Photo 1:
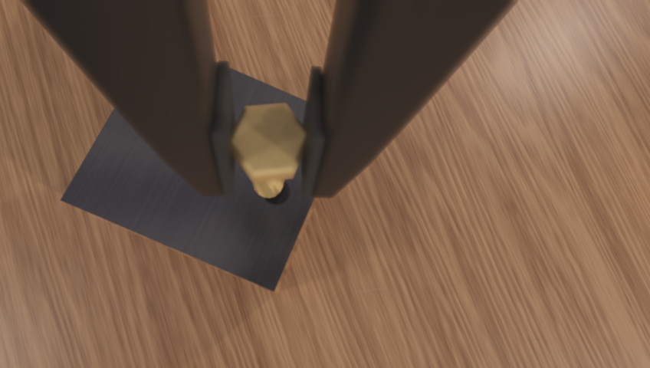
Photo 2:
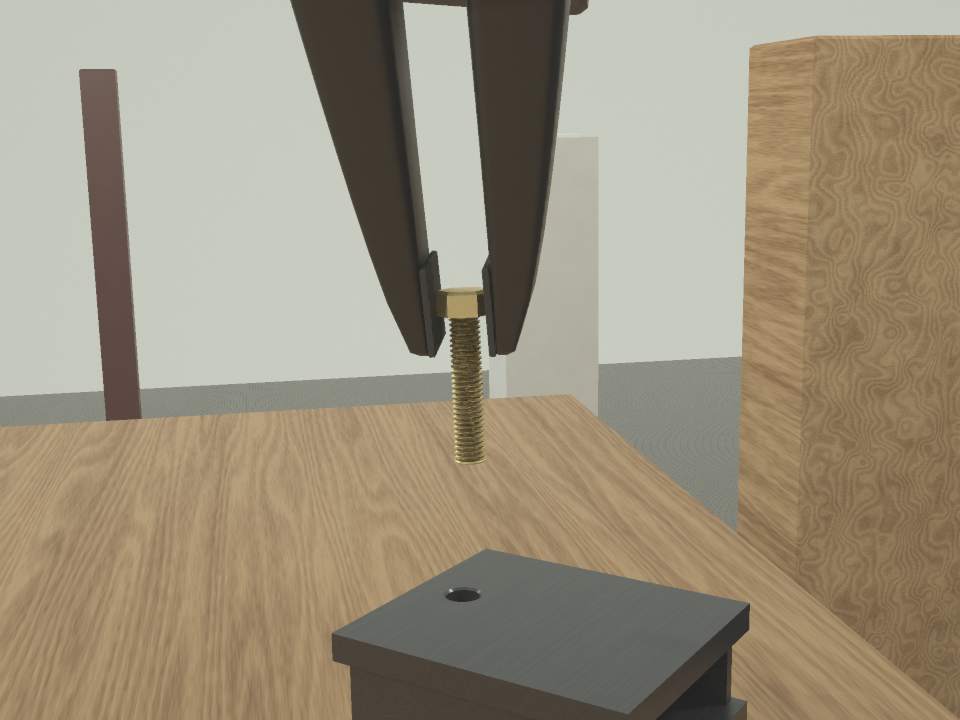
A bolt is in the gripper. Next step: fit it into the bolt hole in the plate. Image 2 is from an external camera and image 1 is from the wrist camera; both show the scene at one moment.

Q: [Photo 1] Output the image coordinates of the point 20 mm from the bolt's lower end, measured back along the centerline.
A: [268, 167]

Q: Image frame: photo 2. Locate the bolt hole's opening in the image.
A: [463, 594]

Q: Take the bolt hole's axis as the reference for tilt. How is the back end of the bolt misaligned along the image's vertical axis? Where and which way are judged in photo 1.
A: Tilted down

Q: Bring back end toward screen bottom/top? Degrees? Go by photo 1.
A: Toward screen top, 2°

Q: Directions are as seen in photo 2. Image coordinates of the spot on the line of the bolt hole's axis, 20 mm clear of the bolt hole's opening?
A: [461, 518]

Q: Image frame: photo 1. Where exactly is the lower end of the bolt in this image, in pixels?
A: [268, 183]

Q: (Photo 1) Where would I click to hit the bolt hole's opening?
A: [275, 191]

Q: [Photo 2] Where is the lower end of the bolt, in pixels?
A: [470, 461]

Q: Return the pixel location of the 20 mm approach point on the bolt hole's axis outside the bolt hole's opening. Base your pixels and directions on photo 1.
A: [275, 178]

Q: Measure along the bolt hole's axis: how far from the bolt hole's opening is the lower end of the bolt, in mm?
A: 33.5 mm

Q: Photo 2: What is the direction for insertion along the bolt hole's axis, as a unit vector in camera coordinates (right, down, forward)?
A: [0.02, 0.98, 0.19]

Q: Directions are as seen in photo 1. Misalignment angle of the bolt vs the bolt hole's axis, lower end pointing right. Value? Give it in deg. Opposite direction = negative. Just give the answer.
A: -2

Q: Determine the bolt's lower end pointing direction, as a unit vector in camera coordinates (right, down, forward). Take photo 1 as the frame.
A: [-0.13, 0.18, 0.97]

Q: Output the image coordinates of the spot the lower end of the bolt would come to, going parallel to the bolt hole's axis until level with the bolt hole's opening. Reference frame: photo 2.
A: [472, 588]

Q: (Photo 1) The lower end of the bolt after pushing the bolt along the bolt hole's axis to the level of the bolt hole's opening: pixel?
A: [270, 203]

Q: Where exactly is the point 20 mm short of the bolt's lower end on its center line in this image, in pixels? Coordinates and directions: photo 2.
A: [467, 382]

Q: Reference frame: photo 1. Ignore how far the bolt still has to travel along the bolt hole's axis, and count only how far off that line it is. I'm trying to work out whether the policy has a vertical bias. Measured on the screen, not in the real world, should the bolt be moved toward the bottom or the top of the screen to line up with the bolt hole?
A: Top

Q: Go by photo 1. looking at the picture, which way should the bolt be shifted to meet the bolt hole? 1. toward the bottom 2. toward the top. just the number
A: 2
